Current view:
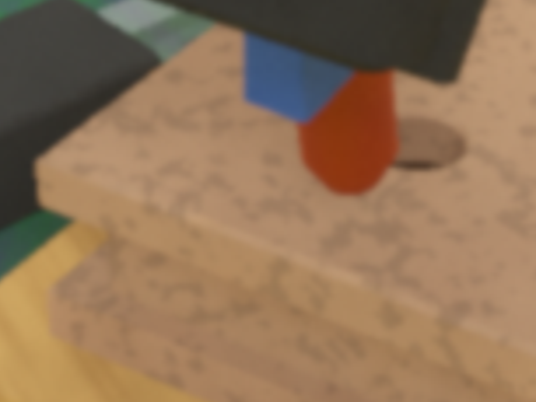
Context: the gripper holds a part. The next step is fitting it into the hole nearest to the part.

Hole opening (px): (417, 139)
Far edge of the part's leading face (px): (352, 153)
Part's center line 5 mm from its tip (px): (345, 111)
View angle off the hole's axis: 56 deg
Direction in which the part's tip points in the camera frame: [0.04, 0.75, 0.66]
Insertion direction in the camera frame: [-0.03, 0.84, 0.54]
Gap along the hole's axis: 3 mm
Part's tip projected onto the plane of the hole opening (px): (351, 215)
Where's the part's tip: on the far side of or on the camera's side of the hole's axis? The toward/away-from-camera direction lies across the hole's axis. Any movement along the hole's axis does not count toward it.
Camera's side
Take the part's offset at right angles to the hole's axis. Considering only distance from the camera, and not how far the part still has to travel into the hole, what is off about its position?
It is too close to the camera
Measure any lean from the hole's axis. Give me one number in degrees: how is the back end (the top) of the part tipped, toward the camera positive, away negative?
+8°
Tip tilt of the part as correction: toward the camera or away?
As correction, the tip should be tilted 8° toward the camera.
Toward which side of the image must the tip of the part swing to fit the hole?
Left
